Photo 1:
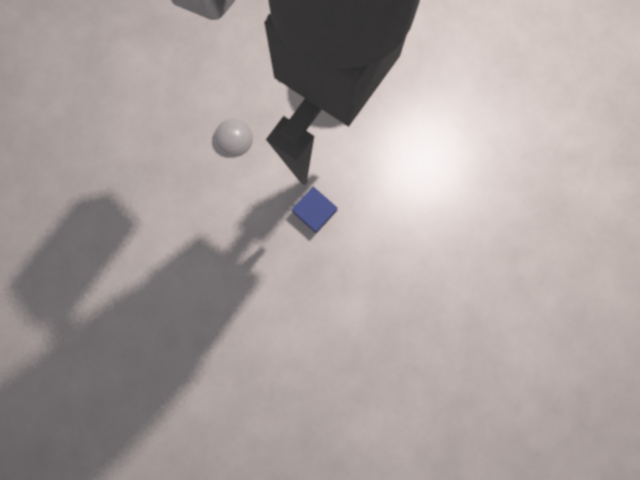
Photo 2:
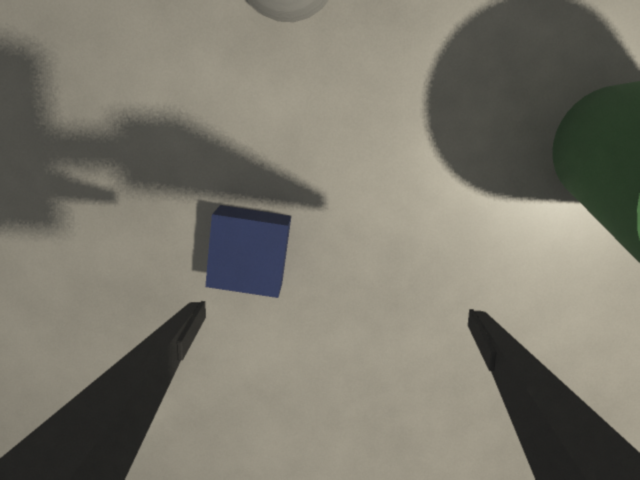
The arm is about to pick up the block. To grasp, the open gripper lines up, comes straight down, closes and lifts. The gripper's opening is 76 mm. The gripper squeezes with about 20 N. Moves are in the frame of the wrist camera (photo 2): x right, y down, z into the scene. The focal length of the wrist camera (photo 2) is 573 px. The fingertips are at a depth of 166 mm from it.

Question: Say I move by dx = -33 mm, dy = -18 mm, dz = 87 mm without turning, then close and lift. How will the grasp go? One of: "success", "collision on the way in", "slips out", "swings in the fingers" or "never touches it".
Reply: success

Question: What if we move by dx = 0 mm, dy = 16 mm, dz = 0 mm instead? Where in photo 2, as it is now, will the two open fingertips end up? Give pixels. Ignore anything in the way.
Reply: (206, 363) and (468, 372)

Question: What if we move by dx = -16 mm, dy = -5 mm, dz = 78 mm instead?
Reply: (205, 274) and (382, 279)
